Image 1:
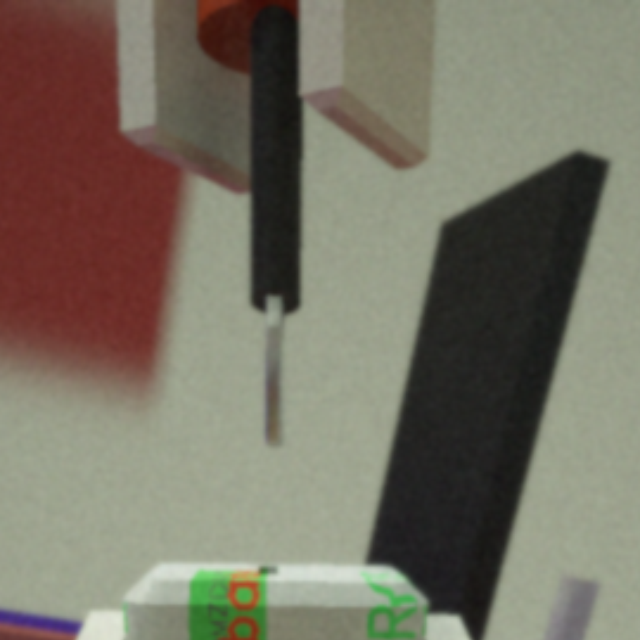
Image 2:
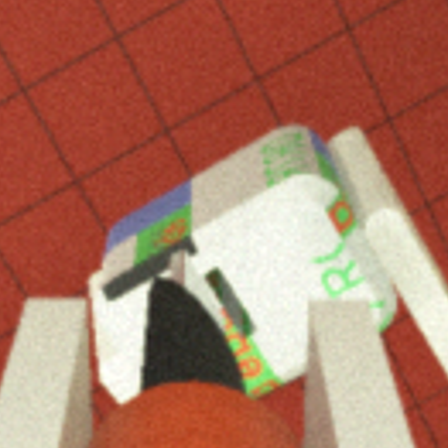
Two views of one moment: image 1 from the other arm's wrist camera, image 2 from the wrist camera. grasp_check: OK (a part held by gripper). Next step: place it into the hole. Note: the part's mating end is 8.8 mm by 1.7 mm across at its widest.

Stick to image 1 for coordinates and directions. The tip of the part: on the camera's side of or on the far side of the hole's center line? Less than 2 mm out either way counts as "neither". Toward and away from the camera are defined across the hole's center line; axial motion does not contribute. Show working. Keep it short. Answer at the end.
Image 1: leading end at (274, 445), hole at (267, 570)
Image 2: leading end at (197, 286), hole at (230, 303)
Let g be the gap along the axis, d the offset away from image 1's camera, and s the offset to the right in image 1
s ≈ 0.7 mm
In image 1 it looks 14.5 mm out along the axis: 1.0 g + 0.09 d = 14.5
In image 2 it looks -1.9 mm out along the axis: 0.38 g - 0.82 d - 0.43 s = -1.9
Solving: g = 13.8 mm, d = 8.3 mm
=> Far side
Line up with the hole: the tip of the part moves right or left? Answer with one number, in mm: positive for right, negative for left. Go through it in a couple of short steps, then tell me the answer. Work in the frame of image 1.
Leading end at (274, 445), hole at (267, 570)
Gap along the axis ≈ 13.8 mm
Pushed straight in, it lands at (273, 563)
Its miss has a component of 5.6 px right
Scale that way ≈ 8.6 px/mm
Offset = 5.6 / 8.6 = 0.7 mm
=> -0.7
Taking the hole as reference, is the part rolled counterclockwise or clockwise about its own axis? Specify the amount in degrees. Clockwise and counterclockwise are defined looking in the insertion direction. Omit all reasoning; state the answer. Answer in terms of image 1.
2° clockwise
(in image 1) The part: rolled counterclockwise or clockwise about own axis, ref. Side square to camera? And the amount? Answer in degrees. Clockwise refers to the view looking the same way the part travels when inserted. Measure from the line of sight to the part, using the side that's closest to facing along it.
2° clockwise
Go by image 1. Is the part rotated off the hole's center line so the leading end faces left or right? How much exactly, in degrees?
0°
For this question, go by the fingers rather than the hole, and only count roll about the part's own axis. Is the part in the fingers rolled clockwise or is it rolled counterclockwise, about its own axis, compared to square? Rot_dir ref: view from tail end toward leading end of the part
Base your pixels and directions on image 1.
Counterclockwise
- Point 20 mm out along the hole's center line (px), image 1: (269, 381)
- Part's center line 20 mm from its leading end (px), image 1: (275, 259)
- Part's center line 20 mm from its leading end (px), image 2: (197, 370)
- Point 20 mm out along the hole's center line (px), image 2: (235, 379)
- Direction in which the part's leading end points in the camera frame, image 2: [-0.01, -0.44, 0.90]
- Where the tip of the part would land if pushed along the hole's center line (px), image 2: (197, 240)
